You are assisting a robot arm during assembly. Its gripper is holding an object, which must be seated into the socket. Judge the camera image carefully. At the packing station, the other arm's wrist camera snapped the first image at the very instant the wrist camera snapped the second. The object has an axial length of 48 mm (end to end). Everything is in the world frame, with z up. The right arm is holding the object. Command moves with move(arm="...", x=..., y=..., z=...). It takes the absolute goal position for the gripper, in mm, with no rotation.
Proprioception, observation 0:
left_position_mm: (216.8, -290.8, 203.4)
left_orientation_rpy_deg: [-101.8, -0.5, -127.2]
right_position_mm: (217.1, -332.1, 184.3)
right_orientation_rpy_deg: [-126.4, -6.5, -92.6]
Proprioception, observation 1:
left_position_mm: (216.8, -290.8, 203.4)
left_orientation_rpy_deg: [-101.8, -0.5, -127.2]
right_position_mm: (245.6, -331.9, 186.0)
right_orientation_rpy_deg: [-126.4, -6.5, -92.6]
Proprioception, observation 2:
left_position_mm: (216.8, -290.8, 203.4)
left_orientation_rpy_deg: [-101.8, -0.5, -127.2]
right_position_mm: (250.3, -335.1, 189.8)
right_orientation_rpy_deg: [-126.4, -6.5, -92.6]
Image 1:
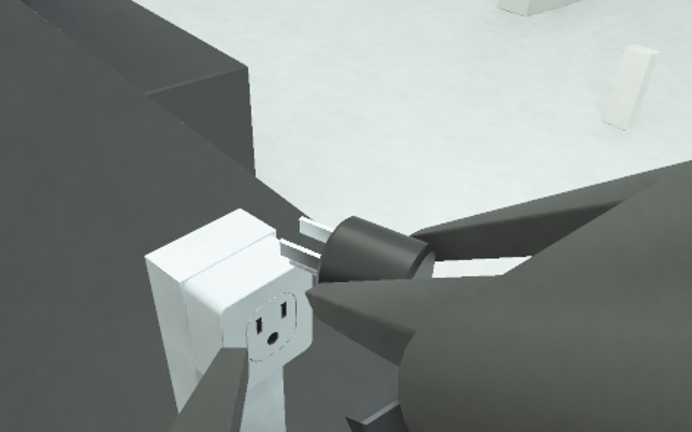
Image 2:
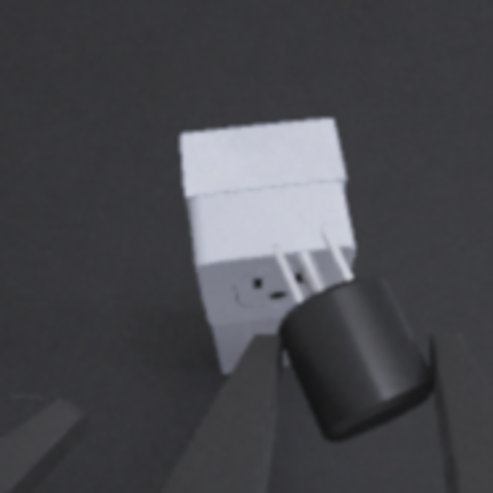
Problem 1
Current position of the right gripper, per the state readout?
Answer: (250.3, -335.1, 189.8)
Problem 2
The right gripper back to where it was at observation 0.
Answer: move(arm="right", x=217.1, y=-332.1, z=184.3)
